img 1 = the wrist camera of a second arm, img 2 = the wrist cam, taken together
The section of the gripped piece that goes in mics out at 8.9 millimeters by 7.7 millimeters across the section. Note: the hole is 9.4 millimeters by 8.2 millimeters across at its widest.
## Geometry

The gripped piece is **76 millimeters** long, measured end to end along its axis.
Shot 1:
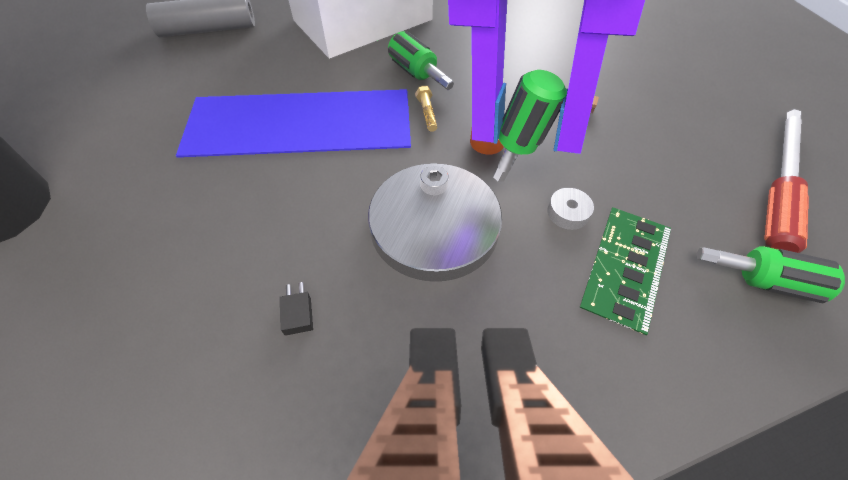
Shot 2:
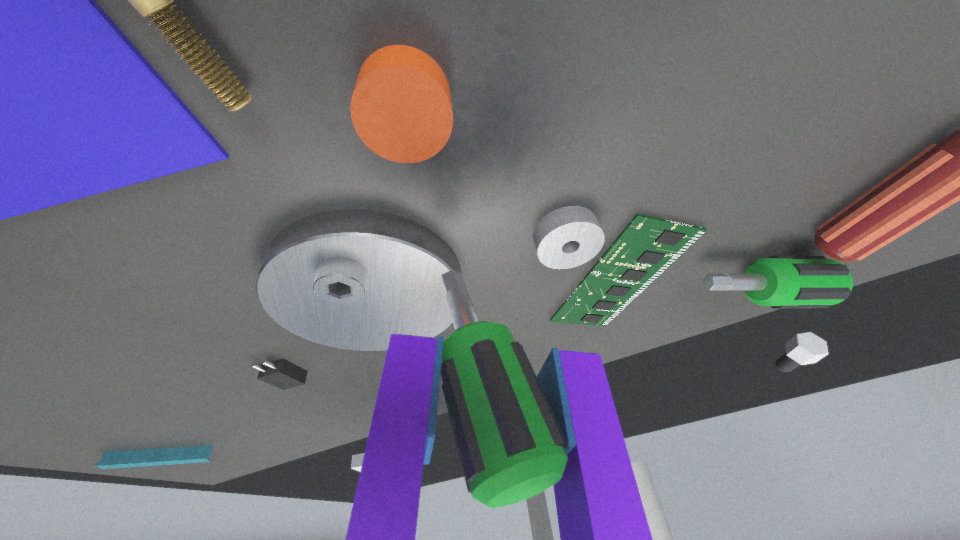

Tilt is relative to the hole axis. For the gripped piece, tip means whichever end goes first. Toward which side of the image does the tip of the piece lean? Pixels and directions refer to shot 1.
Left
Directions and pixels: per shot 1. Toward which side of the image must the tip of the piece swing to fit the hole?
Right
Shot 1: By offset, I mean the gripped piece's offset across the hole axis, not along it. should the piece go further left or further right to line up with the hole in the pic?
further left
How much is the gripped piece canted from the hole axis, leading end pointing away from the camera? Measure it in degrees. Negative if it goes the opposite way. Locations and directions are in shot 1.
-4.9
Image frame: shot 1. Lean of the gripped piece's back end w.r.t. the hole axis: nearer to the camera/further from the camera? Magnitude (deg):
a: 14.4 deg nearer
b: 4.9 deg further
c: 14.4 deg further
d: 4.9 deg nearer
b
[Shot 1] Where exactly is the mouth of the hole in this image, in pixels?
(434, 175)
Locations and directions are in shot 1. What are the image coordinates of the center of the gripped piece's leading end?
(499, 177)
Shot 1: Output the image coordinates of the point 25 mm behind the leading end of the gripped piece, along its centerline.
(512, 150)
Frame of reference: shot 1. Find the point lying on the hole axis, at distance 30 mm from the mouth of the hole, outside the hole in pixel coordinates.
(435, 143)
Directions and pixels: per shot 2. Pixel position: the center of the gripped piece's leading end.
(450, 277)
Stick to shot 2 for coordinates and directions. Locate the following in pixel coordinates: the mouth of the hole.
(339, 290)
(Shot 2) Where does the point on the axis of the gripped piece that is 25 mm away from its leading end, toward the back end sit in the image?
(467, 326)
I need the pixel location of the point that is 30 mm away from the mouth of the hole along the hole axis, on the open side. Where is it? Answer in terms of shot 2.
(326, 361)
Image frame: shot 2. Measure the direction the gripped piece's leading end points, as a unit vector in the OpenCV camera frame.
[-0.30, -0.67, 0.68]
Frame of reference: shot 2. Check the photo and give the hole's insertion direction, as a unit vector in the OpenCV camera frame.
[-0.11, -0.76, 0.64]
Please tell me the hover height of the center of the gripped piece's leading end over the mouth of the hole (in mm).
1.0
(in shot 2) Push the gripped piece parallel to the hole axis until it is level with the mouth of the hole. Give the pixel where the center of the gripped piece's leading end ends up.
(450, 275)
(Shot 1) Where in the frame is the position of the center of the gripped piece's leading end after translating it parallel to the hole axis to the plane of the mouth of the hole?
(498, 178)
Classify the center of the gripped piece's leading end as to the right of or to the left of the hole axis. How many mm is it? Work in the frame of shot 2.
41.9 mm right
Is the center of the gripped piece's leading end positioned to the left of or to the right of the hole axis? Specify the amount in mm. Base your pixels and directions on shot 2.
41.9 mm right
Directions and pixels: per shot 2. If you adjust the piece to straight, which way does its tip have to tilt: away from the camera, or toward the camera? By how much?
Toward the camera, 7.1 degrees
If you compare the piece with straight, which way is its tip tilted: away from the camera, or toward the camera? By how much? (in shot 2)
Away from the camera, 7.1 degrees
